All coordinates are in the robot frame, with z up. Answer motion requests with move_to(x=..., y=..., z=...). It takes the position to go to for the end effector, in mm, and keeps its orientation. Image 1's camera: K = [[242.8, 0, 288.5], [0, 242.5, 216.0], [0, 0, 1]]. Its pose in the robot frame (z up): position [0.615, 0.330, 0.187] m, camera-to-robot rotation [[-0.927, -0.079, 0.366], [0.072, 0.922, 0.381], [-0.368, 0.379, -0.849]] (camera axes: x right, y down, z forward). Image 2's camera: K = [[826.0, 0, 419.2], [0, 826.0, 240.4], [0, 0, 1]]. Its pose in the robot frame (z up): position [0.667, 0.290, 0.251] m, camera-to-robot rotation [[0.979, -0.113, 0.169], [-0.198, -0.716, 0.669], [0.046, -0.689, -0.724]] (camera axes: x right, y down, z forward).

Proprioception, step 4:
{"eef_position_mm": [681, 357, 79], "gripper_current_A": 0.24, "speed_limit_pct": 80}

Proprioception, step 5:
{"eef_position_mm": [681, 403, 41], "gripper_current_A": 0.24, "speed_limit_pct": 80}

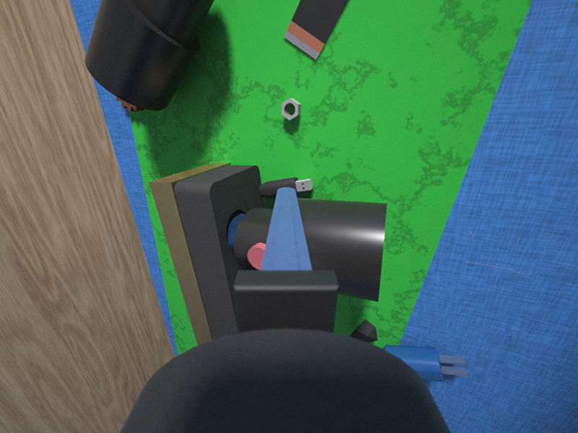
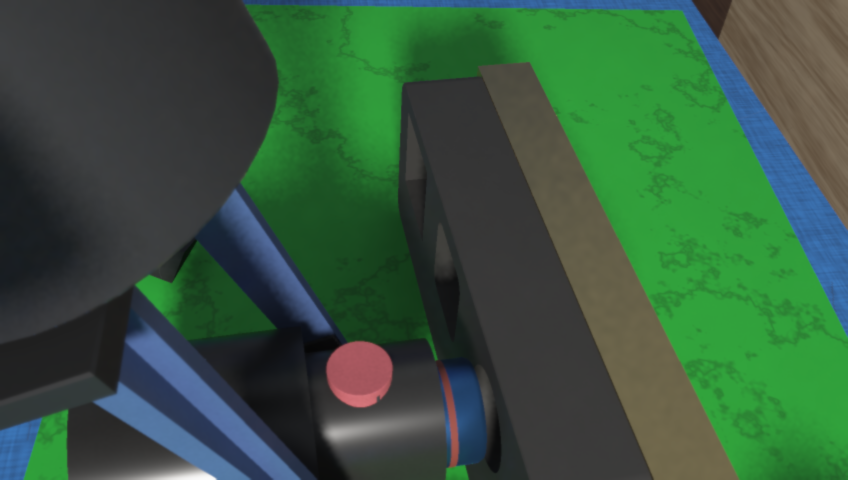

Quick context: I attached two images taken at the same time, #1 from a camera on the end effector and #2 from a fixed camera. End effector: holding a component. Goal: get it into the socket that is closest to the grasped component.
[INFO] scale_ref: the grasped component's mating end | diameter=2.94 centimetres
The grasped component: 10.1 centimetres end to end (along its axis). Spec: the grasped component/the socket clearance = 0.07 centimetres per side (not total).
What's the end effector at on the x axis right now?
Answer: 681

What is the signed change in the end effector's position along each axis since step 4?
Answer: [0, 46, -38]
